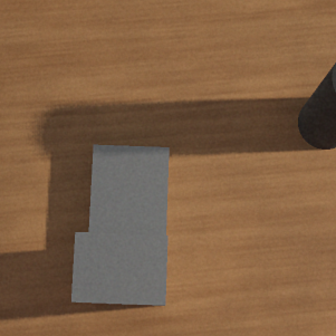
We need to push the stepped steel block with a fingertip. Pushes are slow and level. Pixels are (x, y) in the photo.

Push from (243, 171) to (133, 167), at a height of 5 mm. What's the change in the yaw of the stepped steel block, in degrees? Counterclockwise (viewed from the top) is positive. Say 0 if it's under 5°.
22
